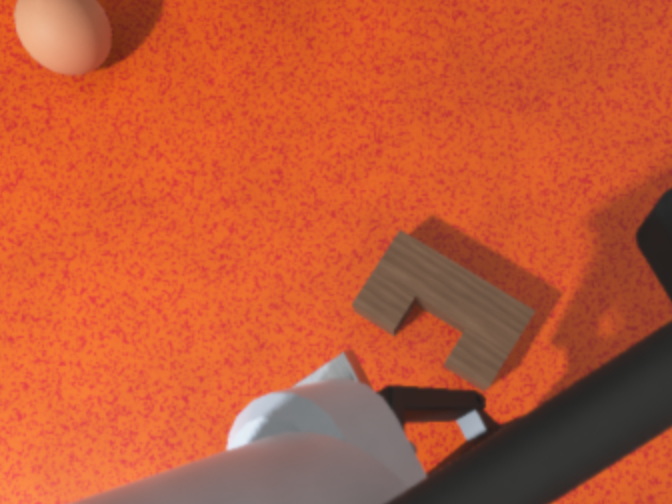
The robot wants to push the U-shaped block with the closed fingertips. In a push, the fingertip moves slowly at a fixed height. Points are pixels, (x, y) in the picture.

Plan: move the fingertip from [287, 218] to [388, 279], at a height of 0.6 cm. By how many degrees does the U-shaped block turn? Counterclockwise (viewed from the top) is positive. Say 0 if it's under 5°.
0
